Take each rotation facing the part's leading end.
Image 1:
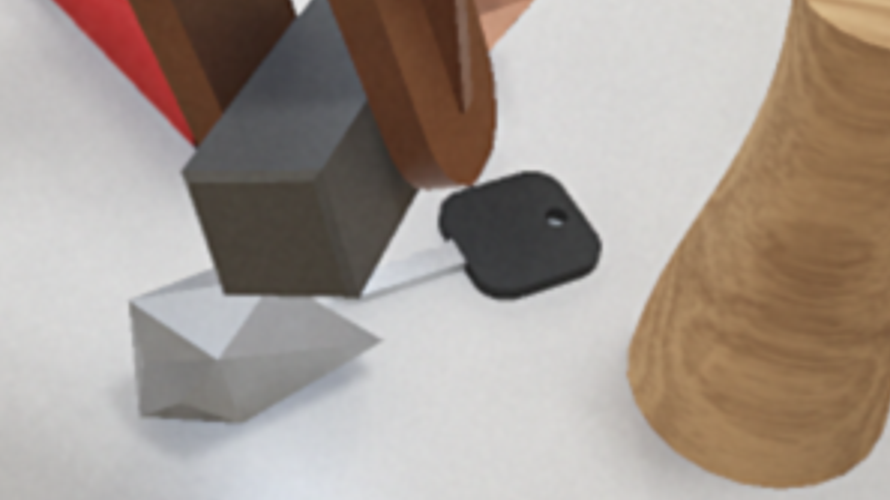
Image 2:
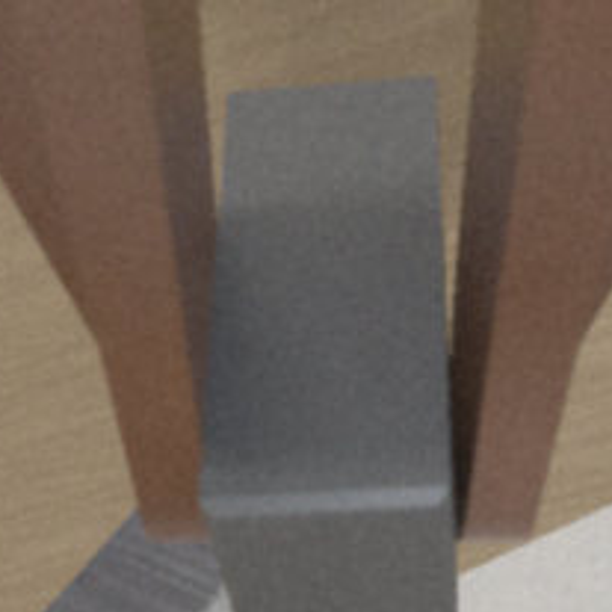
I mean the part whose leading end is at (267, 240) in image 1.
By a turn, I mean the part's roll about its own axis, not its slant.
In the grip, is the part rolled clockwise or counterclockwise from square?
clockwise
